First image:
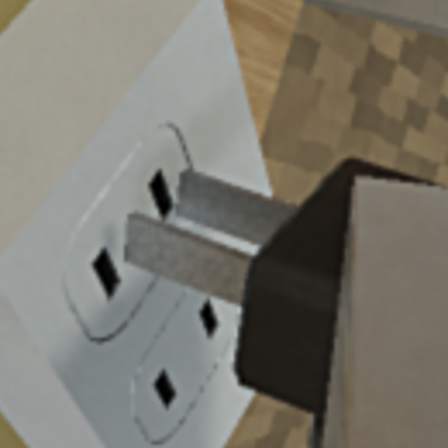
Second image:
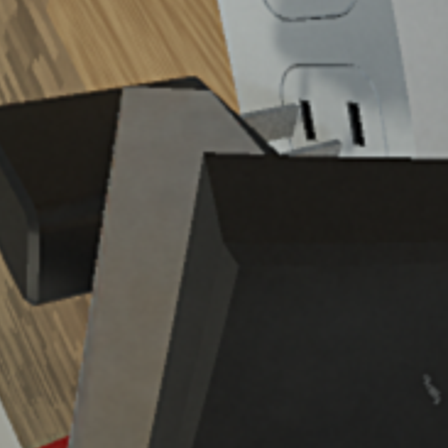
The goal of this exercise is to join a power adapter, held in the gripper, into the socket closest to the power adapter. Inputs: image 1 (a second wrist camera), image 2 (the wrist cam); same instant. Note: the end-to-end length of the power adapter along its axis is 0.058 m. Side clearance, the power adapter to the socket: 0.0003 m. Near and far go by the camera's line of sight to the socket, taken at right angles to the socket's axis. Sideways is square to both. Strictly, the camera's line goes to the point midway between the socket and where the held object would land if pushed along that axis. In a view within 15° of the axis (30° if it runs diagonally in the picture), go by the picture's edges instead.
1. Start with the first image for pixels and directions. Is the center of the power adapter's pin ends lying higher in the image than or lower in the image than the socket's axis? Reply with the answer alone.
Higher
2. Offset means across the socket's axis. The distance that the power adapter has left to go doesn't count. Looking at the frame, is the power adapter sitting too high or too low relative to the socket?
Too high
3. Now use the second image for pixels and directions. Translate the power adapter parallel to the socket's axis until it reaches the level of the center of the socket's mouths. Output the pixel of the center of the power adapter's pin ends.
[324, 133]
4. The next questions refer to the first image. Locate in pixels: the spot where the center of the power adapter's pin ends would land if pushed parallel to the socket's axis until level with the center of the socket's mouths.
[140, 207]
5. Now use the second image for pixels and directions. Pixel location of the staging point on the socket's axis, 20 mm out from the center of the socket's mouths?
[242, 157]
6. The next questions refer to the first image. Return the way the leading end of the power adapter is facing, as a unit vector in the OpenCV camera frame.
[-0.91, -0.29, 0.29]
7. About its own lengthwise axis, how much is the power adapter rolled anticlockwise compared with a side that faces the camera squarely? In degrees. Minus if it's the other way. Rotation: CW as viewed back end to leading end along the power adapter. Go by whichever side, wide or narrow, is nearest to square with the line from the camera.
34.5
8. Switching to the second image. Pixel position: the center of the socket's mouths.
[331, 122]
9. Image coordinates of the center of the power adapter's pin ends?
[315, 137]
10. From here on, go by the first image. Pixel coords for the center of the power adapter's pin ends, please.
[154, 212]
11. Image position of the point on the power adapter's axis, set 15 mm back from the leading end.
[266, 254]
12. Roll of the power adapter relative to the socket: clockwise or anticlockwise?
Clockwise
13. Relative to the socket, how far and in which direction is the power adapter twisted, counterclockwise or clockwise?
It's twisted 26.5° clockwise.
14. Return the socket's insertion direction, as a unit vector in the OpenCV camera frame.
[-0.88, -0.25, 0.40]
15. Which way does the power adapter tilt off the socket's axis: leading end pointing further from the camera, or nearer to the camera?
Nearer
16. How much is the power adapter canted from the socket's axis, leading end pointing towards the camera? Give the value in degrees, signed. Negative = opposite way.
6.9
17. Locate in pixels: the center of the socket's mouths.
[134, 233]
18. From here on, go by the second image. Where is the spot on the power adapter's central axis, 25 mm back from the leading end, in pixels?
[195, 164]
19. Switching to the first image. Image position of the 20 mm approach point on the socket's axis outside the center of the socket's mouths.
[278, 286]
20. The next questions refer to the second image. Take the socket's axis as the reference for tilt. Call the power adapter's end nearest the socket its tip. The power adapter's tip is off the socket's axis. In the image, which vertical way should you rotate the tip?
Up
